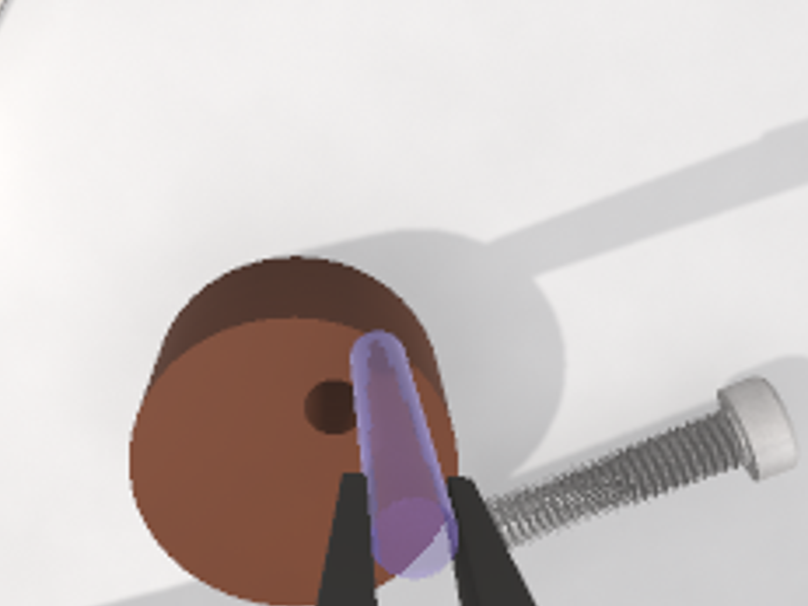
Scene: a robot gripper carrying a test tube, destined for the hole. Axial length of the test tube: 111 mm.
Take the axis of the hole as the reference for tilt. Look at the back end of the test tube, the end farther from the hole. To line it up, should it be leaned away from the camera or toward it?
Away
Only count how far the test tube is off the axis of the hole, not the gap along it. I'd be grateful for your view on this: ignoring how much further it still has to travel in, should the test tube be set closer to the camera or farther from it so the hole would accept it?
farther
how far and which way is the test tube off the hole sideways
12.2 mm right
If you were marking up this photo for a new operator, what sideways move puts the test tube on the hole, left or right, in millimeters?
Left, 12.2 mm
